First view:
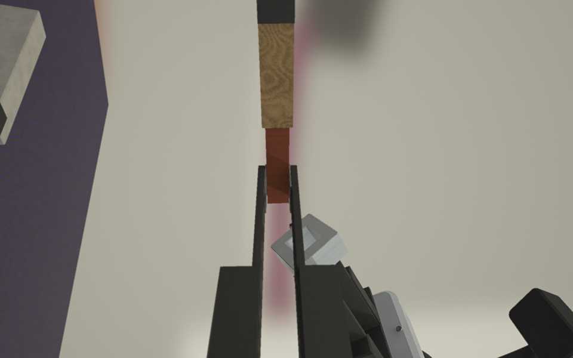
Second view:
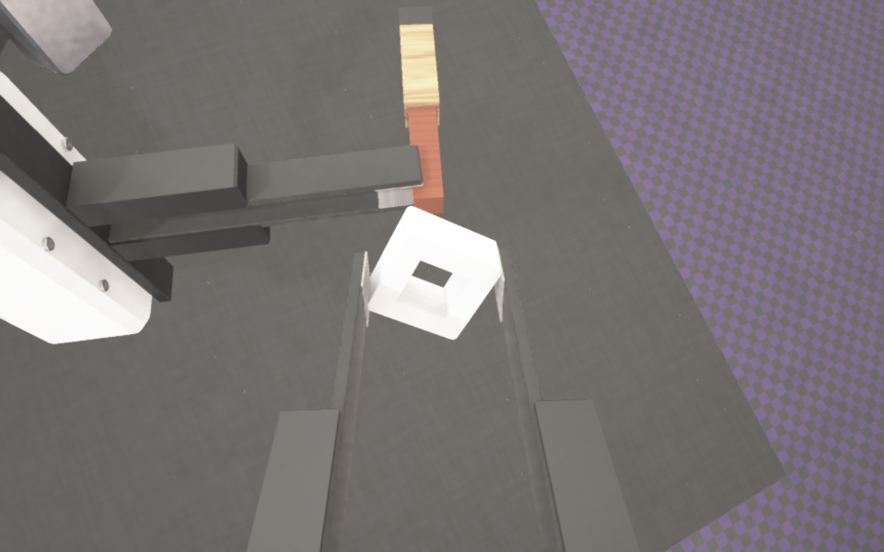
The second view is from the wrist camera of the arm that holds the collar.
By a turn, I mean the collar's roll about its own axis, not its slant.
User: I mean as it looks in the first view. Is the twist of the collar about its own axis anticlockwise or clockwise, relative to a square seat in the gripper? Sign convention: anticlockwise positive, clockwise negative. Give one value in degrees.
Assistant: 28

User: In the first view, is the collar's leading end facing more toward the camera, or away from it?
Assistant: Toward

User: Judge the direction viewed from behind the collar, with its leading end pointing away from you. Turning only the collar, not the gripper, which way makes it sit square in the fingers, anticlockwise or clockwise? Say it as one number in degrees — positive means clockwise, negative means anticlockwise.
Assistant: -28
